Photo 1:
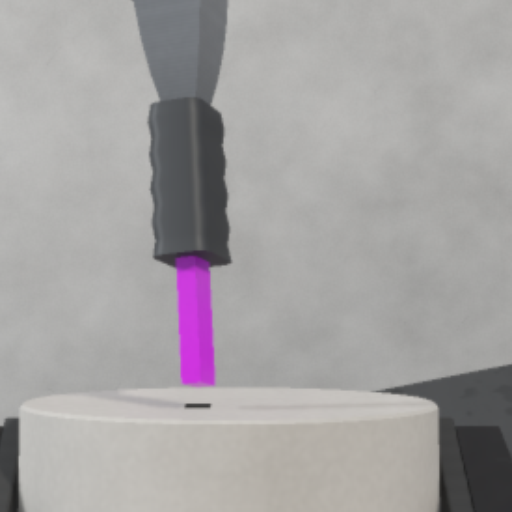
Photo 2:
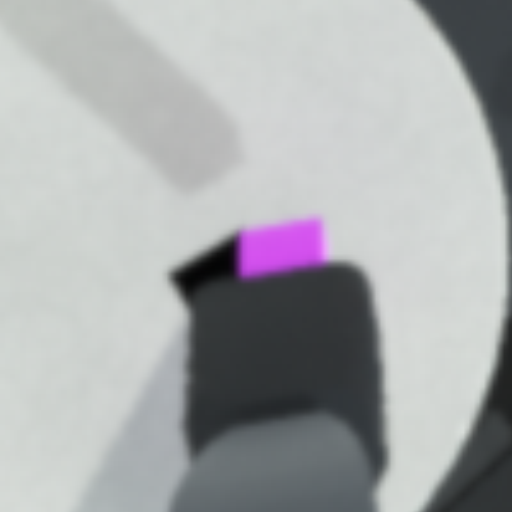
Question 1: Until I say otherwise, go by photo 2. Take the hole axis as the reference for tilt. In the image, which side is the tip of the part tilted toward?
Right
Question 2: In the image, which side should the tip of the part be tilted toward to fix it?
Left
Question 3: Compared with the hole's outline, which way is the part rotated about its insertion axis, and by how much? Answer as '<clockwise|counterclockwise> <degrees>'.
clockwise 19
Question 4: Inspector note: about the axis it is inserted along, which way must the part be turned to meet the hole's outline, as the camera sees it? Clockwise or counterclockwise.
counterclockwise
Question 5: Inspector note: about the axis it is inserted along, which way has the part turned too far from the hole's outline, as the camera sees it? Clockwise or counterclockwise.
clockwise
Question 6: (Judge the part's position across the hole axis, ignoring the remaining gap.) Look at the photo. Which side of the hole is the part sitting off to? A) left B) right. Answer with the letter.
B
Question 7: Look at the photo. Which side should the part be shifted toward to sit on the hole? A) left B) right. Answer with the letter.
A
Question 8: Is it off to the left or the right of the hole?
right
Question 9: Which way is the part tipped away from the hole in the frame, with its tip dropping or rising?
rising
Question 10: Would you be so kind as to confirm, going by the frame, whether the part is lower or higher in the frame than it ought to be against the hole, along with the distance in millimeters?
Higher, 2.0 mm
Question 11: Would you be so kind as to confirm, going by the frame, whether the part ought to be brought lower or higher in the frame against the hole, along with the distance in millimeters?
Lower, 2.0 mm
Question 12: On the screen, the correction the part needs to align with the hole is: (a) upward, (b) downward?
(b) downward
